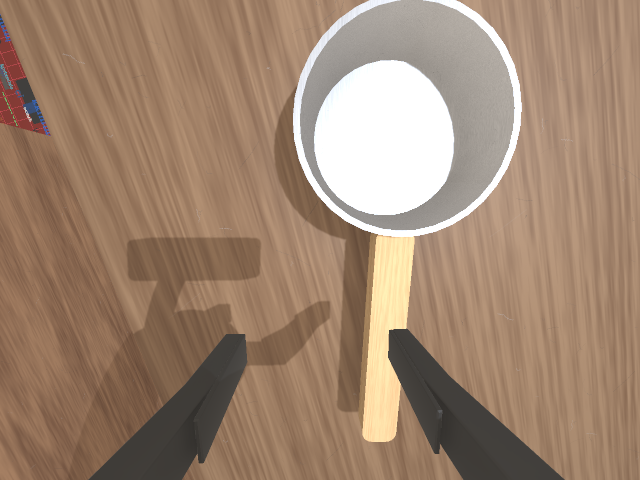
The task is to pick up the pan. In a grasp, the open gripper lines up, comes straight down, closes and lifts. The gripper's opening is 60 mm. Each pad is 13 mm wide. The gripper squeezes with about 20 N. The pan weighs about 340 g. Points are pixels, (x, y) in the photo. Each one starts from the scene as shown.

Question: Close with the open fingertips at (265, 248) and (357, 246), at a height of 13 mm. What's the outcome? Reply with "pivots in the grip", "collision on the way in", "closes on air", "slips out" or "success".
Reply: collision on the way in

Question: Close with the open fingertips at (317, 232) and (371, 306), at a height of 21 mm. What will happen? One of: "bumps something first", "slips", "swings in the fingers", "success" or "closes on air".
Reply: bumps something first
